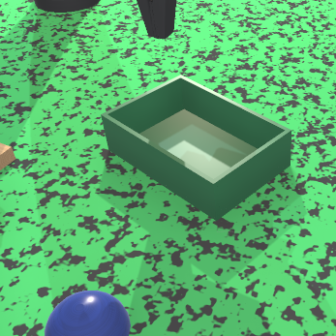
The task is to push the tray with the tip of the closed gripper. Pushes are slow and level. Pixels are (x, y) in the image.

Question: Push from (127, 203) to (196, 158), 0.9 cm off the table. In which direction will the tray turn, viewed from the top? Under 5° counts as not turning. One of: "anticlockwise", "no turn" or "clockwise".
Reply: anticlockwise
